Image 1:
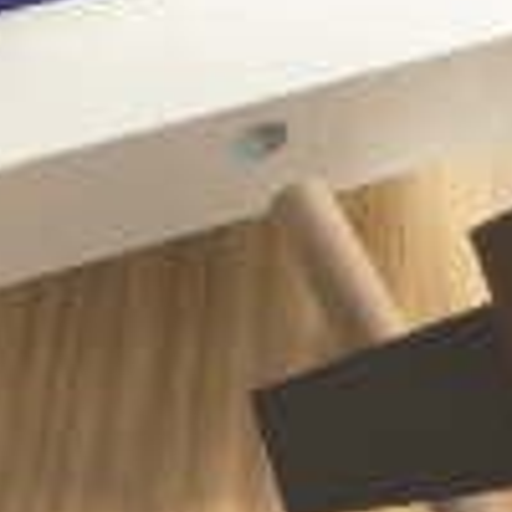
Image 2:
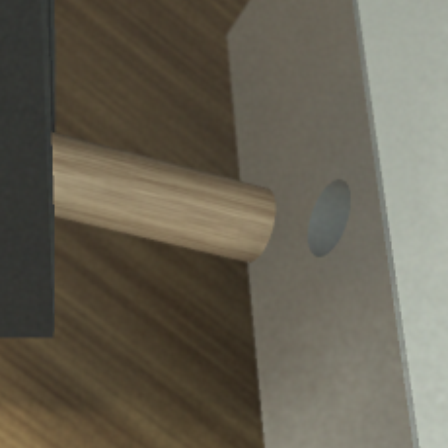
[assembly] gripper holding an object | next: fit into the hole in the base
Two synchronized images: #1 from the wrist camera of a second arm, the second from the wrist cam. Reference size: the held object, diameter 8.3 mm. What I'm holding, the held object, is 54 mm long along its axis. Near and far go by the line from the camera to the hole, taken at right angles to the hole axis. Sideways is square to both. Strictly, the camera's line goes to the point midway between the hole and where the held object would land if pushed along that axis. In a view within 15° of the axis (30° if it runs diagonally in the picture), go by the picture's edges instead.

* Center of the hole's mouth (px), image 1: [258, 143]
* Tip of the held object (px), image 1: [296, 197]
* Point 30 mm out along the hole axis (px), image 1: [361, 321]
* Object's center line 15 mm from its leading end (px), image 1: [347, 288]
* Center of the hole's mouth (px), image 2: [328, 218]
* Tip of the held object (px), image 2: [257, 225]
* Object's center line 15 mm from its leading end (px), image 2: [139, 196]
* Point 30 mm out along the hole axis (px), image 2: [96, 149]
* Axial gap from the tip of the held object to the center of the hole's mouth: 8.6 mm
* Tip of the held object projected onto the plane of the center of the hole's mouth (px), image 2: [320, 243]
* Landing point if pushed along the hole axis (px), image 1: [269, 149]
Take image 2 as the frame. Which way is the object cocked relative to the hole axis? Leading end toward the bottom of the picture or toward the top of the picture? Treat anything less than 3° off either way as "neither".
neither
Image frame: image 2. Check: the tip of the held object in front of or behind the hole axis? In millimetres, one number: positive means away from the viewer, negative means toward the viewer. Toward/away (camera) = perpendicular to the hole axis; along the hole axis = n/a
+0.2
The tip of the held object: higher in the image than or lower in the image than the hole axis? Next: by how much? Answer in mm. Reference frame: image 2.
Lower, 2.9 mm
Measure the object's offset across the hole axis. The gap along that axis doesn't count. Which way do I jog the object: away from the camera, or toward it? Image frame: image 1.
toward
